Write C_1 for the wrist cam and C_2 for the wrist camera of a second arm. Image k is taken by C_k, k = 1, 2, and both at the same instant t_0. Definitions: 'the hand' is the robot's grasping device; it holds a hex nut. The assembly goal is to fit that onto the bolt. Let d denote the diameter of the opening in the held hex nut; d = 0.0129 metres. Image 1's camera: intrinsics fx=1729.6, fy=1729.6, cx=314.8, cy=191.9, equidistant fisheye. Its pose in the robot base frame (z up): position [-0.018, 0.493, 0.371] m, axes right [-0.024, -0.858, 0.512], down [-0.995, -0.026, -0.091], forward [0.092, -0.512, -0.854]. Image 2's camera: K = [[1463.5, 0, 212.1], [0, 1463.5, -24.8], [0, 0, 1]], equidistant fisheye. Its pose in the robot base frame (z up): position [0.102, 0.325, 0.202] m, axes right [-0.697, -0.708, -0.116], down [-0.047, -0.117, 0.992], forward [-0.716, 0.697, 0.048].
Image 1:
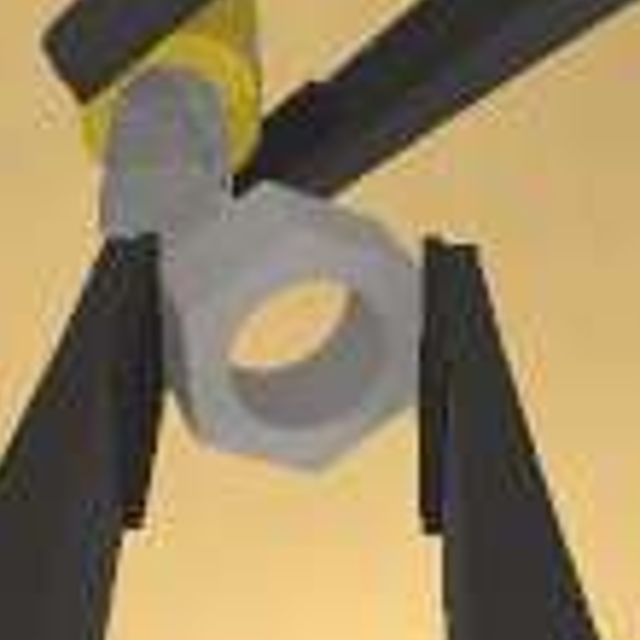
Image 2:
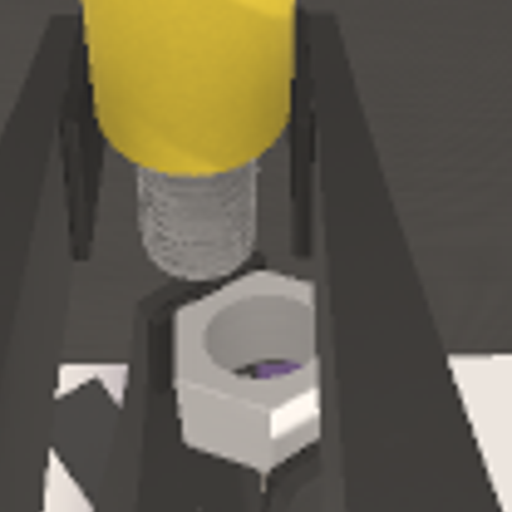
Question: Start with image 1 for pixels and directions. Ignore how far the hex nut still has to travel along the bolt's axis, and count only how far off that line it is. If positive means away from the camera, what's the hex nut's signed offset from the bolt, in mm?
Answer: +2 mm
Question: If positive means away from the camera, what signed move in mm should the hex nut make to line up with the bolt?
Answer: -2 mm
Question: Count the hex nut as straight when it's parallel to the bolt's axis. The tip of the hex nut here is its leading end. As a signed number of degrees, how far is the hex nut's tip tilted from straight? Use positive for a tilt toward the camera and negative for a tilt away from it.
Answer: -5.3°
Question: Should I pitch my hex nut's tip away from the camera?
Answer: No.
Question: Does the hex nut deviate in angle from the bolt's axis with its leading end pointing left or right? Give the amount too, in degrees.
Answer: 14.6 deg left
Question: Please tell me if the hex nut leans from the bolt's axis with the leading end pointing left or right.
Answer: left
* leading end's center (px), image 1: (272, 300)
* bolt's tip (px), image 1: (164, 225)
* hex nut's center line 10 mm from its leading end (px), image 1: (308, 356)
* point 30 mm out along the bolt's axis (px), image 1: (155, 429)
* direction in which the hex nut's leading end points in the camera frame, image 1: [-0.30, -0.38, 0.88]
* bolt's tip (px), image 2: (199, 235)
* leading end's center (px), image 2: (264, 335)
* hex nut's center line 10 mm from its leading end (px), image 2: (270, 399)
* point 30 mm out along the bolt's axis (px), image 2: (206, 377)
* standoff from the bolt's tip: 10 mm
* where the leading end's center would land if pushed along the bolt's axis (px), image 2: (265, 286)
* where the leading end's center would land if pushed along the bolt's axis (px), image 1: (268, 242)
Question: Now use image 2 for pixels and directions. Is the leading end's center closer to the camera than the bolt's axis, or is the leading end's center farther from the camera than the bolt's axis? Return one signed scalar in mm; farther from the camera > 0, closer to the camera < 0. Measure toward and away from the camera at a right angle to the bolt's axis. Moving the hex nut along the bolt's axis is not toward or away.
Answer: -6
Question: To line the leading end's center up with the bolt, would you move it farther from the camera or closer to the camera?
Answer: farther
